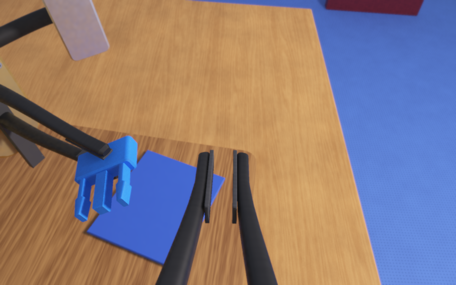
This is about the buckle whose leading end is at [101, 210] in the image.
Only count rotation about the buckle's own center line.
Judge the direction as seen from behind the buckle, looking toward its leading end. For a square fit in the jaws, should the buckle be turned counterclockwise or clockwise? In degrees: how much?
15° counterclockwise
